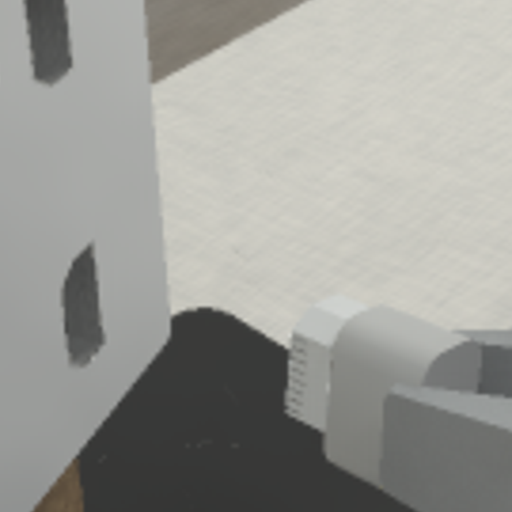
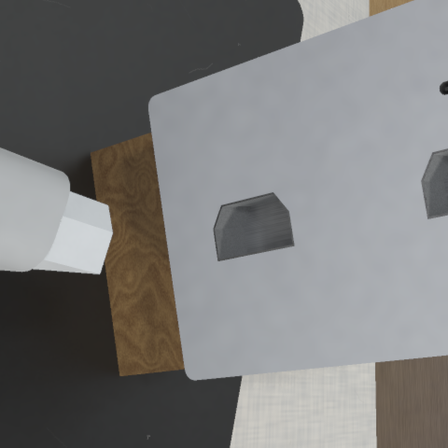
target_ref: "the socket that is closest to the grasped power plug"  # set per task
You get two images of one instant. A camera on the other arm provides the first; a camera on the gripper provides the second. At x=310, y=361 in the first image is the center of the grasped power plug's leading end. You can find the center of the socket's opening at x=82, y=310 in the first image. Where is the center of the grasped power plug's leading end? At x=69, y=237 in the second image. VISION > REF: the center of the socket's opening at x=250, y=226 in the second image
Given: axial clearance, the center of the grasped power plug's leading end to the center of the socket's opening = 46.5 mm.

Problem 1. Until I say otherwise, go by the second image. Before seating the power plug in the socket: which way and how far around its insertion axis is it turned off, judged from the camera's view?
clockwise 11°

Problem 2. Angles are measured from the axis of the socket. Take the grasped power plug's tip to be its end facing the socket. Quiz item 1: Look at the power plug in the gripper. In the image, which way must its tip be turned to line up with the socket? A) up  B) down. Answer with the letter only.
A

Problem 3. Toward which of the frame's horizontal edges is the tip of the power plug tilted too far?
Toward the bottom edge
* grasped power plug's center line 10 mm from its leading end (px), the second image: x=14, y=221
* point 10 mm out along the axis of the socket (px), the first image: x=128, y=321
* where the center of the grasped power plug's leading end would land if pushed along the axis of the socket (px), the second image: x=250, y=226

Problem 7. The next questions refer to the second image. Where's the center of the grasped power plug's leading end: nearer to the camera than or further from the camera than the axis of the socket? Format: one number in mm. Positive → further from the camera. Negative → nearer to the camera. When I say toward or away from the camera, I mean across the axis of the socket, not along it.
0
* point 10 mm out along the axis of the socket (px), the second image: x=220, y=228
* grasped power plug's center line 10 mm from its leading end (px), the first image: x=354, y=381
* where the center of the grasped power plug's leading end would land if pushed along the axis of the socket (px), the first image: x=82, y=310

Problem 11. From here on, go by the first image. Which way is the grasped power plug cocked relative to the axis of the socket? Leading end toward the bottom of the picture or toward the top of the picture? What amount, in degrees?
10° up
